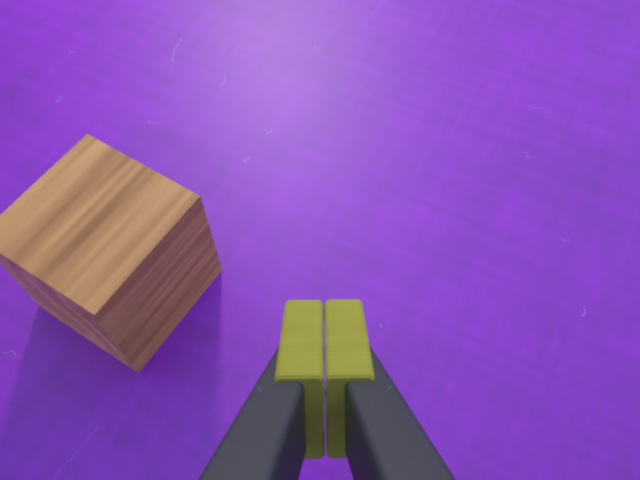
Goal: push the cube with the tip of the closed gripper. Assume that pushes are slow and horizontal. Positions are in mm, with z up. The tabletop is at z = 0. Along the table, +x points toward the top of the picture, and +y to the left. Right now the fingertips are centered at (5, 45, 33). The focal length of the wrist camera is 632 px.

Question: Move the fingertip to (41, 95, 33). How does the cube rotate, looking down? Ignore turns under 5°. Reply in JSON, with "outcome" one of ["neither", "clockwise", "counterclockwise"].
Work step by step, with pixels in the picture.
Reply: The push goes from (323, 333) to (141, 211).
In the picture, it goes mostly left.
The center of mass is at (113, 255). Projected to the push's height, it's at (99, 231).
The push's line passes above the center of mass.
Pushing left, above the center of mass, turns it counterclockwise.
Answer: {"outcome": "counterclockwise"}

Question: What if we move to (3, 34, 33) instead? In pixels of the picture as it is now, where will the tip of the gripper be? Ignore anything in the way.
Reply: (373, 341)

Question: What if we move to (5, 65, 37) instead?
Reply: (241, 326)
